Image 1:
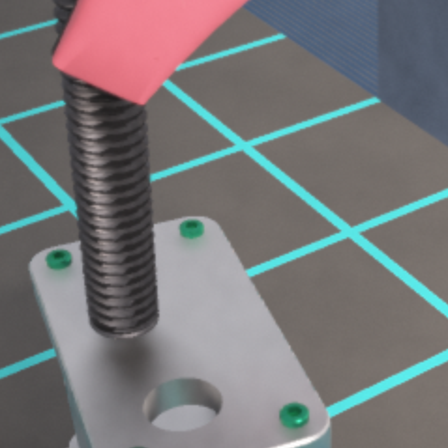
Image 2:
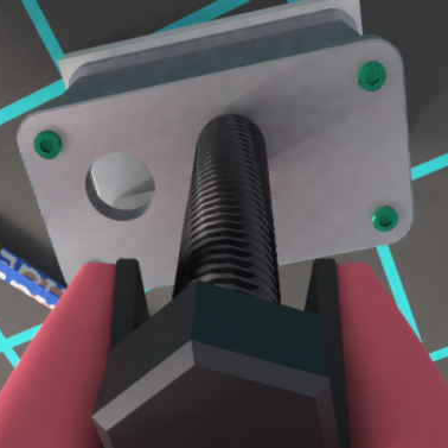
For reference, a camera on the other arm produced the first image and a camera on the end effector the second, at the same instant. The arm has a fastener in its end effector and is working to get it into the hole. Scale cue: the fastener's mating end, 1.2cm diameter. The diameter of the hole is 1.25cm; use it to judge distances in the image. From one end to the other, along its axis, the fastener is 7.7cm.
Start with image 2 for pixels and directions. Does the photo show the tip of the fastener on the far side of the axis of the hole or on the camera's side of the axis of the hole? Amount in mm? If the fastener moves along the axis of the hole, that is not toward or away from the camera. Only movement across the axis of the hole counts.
13 mm to the camera's side
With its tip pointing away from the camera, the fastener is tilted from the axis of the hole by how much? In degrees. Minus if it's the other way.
-4
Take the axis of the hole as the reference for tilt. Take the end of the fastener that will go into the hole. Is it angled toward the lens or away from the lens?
Toward the lens
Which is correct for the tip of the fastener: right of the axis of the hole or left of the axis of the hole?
Right
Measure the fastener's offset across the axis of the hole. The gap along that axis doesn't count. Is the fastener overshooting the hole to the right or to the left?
right
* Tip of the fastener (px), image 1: (124, 319)
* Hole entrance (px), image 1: (183, 403)
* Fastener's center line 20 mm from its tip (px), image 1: (115, 221)
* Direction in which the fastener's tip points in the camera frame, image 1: [-0.07, 0.77, 0.64]
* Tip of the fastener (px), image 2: (230, 147)
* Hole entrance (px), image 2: (120, 187)
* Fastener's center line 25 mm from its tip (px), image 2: (229, 204)
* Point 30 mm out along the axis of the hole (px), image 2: (93, 253)
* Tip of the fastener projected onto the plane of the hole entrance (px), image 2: (230, 142)
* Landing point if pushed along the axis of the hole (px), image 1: (126, 332)
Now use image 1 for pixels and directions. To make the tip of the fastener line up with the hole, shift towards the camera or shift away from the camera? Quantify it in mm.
20 mm towards
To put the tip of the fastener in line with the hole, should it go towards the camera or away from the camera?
Towards
